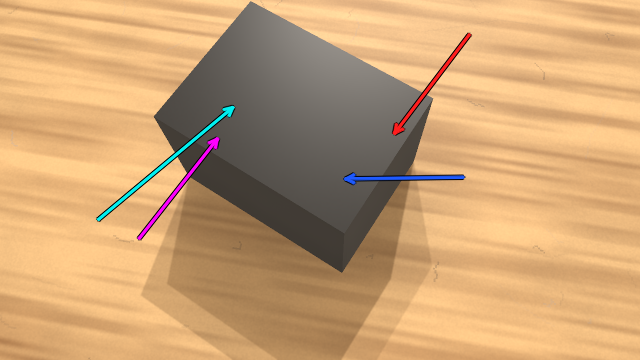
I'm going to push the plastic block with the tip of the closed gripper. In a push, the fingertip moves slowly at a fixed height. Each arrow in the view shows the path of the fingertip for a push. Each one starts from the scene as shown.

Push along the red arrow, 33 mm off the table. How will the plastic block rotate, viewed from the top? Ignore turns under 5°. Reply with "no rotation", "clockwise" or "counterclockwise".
clockwise

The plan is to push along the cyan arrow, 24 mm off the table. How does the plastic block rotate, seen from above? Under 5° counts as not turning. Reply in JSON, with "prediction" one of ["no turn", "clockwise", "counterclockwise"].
{"prediction": "clockwise"}
